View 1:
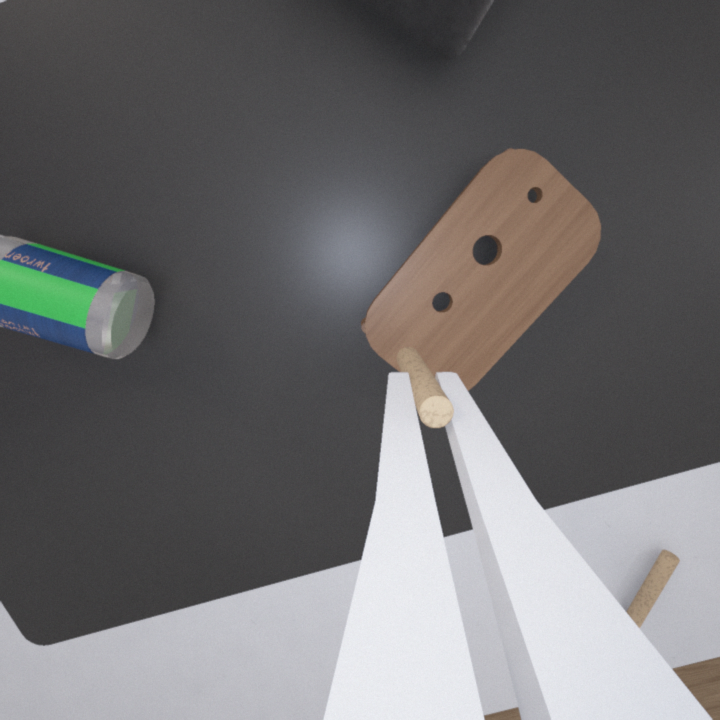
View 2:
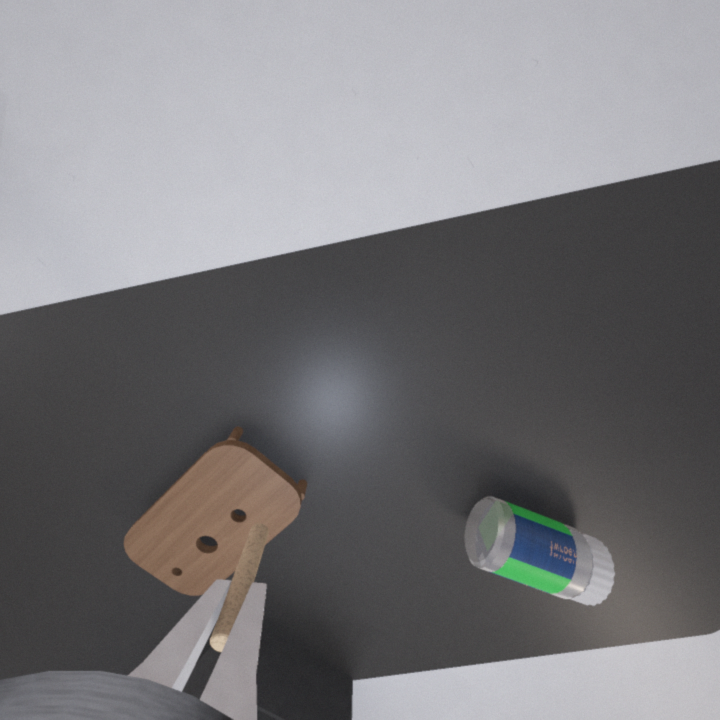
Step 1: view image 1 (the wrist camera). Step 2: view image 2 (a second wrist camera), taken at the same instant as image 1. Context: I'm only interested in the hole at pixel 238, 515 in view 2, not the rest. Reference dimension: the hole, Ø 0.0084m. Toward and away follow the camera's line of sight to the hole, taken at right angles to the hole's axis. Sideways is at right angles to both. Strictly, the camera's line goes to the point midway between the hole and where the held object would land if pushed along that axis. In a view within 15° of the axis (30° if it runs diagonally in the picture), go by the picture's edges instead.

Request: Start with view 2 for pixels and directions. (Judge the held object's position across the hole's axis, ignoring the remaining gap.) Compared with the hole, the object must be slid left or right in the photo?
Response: Left
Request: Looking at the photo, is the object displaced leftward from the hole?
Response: No
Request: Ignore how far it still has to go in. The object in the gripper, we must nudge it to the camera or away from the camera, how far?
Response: Away from the camera, 20.3 mm.
